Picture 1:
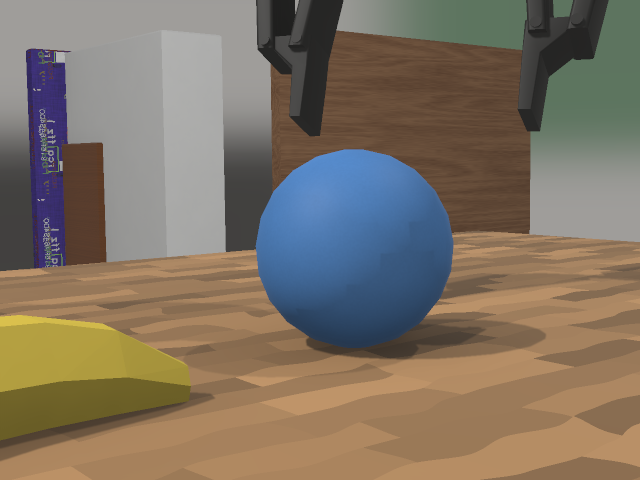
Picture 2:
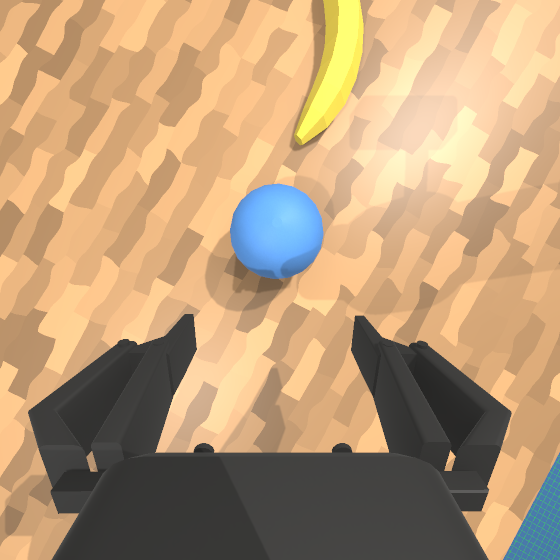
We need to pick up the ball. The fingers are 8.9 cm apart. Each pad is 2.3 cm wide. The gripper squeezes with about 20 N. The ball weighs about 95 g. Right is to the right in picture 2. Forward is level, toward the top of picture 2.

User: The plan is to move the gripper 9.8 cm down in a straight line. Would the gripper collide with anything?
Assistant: Yes.
